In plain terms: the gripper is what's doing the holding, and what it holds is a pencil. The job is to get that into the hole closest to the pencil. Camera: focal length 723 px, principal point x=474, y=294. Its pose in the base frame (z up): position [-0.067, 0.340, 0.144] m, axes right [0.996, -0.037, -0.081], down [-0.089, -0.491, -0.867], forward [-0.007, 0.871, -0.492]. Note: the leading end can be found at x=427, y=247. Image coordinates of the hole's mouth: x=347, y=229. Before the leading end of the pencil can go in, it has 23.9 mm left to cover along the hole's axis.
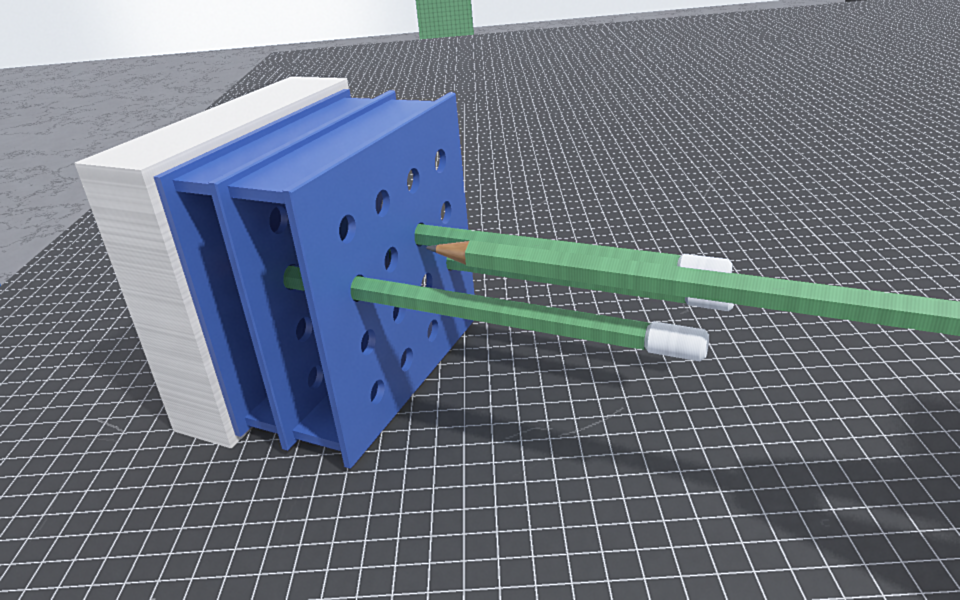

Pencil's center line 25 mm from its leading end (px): x=522, y=260
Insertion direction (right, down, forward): [-0.90, -0.14, 0.40]
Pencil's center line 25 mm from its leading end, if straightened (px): x=522, y=260
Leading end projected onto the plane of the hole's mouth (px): x=345, y=236
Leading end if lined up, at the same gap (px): x=428, y=239

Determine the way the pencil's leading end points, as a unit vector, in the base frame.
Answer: [-0.89, 0.45, 0.00]

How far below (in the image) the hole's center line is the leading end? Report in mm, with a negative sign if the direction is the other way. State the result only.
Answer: +2.1

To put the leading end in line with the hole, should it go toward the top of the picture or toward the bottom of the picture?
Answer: Up

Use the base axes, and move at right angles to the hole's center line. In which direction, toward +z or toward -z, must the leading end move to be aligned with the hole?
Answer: +z
